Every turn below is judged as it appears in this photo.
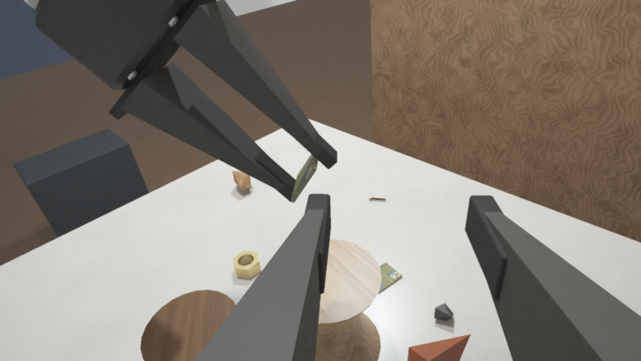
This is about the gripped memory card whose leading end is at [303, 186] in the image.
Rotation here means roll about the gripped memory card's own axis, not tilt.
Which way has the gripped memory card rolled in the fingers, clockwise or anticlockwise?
Anticlockwise
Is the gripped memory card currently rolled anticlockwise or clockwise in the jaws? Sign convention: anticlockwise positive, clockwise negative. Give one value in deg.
+13
